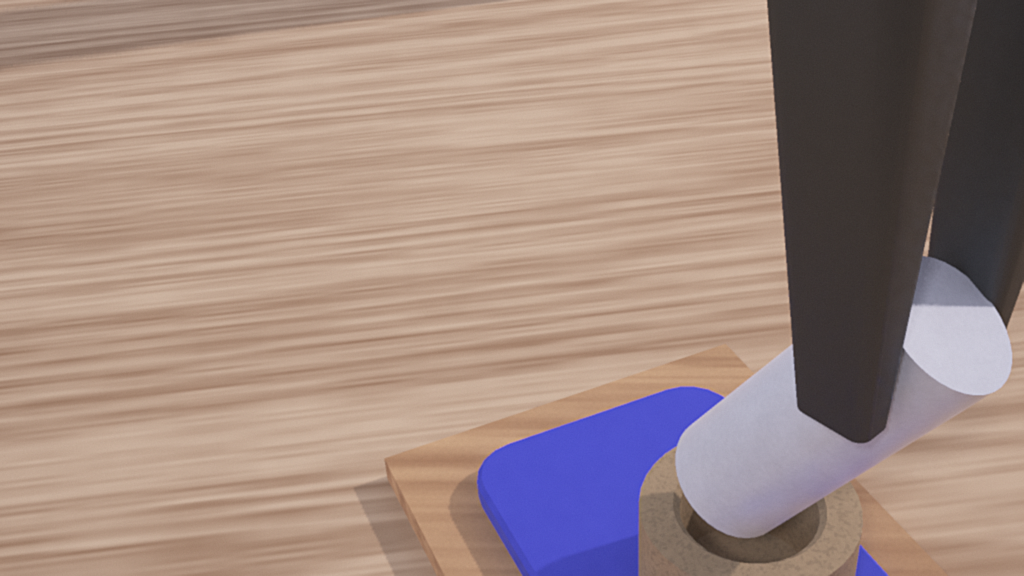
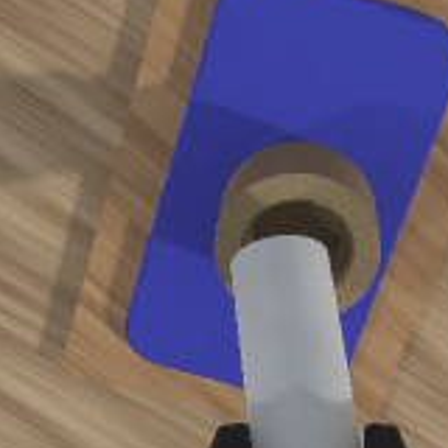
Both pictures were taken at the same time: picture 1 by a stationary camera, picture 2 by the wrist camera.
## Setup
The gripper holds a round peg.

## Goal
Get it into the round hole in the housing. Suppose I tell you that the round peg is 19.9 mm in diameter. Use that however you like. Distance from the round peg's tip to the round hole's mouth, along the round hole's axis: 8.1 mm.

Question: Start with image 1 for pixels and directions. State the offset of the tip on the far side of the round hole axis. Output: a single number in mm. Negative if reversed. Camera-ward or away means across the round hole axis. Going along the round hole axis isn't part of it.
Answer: -2
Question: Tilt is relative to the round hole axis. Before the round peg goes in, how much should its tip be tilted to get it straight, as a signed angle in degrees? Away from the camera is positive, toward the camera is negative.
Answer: -15°
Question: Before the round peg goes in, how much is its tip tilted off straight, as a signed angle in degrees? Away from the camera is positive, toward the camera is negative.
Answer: +15°
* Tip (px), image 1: (730, 476)
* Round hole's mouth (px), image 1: (749, 505)
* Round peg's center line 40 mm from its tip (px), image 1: (898, 358)
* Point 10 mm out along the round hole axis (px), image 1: (752, 460)
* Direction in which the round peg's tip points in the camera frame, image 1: [-0.42, 0.51, 0.75]
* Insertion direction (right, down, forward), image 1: [0.05, 0.82, 0.57]
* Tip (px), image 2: (279, 261)
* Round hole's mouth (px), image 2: (297, 250)
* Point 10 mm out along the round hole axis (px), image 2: (297, 271)
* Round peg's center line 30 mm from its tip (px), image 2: (299, 397)
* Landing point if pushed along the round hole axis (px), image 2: (280, 245)
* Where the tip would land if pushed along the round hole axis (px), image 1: (728, 513)
